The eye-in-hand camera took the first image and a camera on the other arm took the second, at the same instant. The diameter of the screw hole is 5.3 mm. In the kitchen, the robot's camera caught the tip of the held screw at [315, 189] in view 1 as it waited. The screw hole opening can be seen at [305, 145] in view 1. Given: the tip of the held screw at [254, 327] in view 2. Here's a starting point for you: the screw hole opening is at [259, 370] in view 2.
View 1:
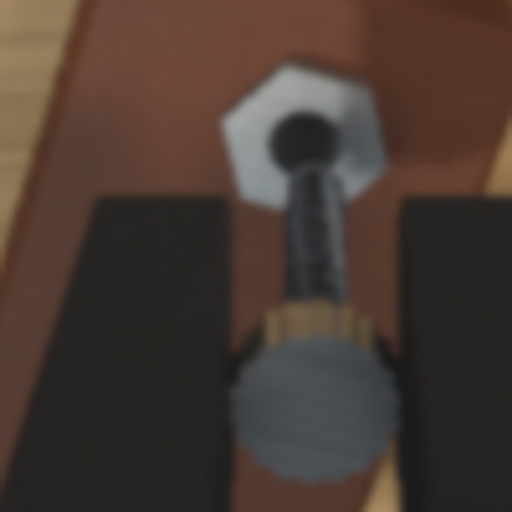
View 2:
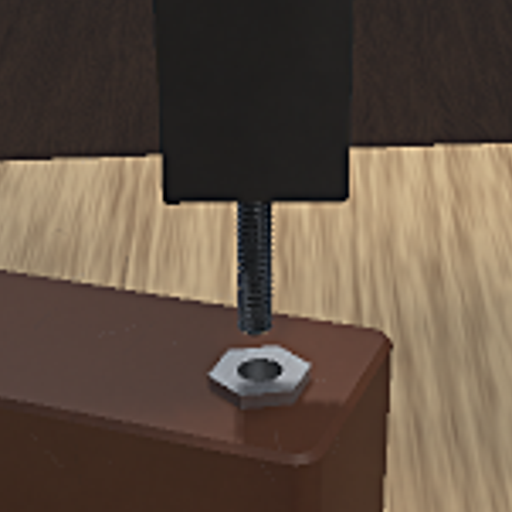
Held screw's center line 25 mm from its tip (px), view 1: [315, 387]
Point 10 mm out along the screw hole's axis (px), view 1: [304, 210]
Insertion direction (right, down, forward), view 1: [0.00, -0.33, 0.95]
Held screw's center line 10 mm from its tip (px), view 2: [254, 247]
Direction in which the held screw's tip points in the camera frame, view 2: [0.09, 0.80, 0.60]
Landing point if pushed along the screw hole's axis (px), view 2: [255, 373]
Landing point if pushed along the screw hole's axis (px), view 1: [315, 151]
